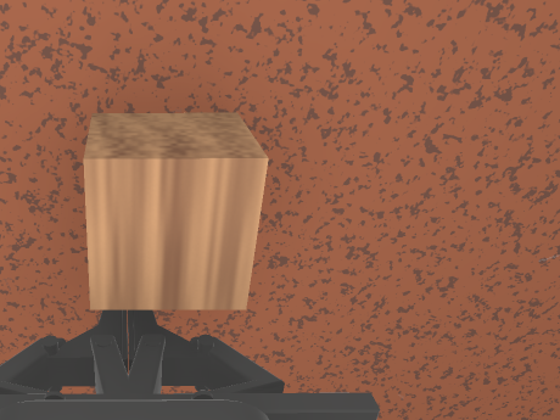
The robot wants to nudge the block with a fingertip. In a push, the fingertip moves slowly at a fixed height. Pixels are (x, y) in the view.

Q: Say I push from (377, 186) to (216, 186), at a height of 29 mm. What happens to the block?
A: It slides, and turns counterclockwise by about 20° (seen from above).
